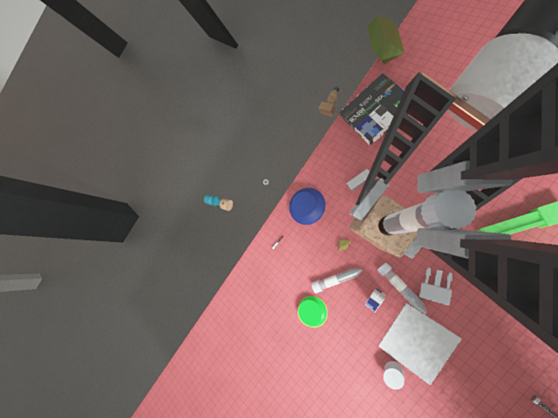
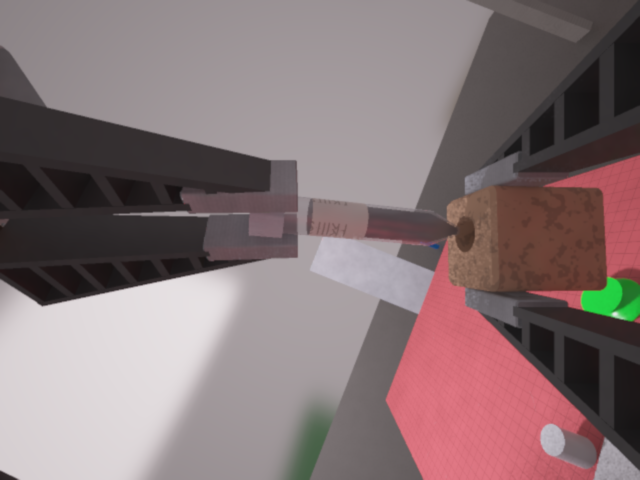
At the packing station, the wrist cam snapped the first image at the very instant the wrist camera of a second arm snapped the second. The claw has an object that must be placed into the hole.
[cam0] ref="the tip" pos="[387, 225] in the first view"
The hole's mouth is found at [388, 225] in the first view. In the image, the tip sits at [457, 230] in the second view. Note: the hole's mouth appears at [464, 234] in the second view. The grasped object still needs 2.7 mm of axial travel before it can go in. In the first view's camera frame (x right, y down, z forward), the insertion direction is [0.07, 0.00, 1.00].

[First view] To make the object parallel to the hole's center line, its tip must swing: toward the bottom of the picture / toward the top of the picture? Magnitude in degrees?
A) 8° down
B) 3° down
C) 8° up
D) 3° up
C
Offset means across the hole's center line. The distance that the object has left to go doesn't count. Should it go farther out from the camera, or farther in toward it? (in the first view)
Farther out from the camera, 1.7 mm.
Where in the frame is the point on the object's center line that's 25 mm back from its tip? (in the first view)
[400, 222]
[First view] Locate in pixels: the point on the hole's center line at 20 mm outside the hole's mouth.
[398, 227]
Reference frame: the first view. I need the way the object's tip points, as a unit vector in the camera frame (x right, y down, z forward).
[0.06, 0.13, 0.99]
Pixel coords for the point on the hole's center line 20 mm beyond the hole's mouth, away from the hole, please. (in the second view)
[418, 233]
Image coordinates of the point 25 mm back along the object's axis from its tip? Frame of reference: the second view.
[402, 225]
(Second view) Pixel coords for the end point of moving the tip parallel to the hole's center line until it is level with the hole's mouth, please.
[463, 231]
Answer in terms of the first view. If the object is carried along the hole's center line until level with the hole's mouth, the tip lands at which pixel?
[386, 225]
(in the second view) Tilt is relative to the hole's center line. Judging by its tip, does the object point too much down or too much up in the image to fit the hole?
down
